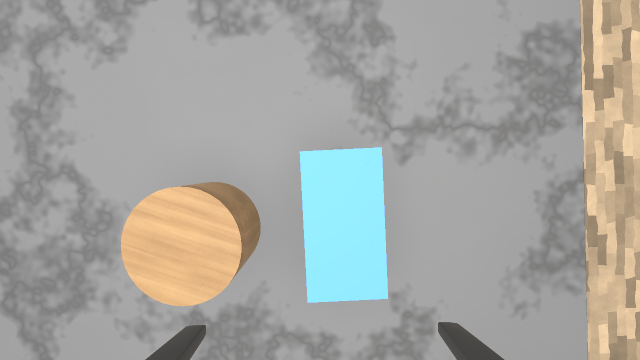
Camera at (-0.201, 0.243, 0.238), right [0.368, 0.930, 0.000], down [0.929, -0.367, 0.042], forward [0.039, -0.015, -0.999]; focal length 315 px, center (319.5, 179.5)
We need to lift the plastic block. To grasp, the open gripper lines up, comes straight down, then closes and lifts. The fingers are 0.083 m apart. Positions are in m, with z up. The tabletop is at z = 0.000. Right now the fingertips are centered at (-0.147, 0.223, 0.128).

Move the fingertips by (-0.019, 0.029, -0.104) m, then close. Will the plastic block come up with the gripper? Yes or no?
Yes
